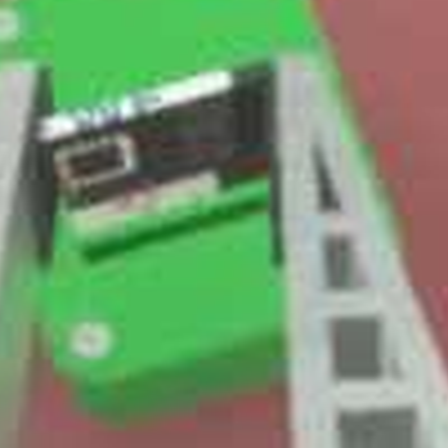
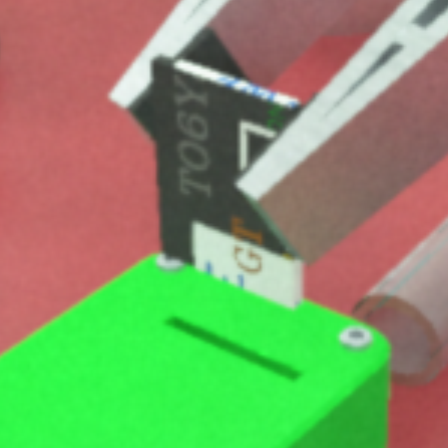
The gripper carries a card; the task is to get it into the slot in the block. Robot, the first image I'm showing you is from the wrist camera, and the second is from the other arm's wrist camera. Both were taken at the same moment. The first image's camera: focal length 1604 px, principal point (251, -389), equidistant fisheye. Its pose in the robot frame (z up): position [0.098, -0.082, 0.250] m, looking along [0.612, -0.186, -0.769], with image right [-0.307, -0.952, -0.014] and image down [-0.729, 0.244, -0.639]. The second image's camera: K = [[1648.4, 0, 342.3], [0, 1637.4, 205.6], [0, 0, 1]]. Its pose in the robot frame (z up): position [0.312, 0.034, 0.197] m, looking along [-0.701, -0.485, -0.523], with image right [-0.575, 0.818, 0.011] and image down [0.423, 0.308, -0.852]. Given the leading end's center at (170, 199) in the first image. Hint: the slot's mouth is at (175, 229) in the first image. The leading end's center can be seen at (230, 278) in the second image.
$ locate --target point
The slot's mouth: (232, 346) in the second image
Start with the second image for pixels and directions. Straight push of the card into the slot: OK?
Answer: Yes. It's lined up and straight, so guide it straight in.

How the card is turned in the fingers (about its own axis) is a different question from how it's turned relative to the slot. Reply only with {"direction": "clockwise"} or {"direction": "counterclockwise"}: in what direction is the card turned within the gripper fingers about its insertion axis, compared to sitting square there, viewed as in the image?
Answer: {"direction": "counterclockwise"}

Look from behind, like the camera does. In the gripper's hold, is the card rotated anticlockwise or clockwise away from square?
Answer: It's rotated anticlockwise by 16 degrees.

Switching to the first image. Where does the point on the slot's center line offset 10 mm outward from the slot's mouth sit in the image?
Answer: (171, 204)

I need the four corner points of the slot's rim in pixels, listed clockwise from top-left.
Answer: (80, 246), (264, 193), (270, 210), (85, 264)

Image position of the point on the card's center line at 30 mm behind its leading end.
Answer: (153, 107)

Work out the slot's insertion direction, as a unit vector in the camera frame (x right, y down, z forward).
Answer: [0.01, 0.64, 0.77]

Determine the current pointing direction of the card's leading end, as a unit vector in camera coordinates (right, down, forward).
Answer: [0.01, 0.64, 0.77]

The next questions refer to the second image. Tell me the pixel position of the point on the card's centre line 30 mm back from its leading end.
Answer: (224, 92)

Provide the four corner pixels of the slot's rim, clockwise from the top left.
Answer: (163, 322), (173, 314), (304, 371), (294, 380)

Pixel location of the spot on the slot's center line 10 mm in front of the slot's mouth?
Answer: (230, 290)

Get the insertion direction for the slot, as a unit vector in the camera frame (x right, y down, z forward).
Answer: [-0.01, 0.85, 0.52]

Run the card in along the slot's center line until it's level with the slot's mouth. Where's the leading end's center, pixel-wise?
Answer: (232, 346)

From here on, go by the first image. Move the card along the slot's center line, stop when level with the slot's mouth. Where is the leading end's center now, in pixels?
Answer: (176, 229)
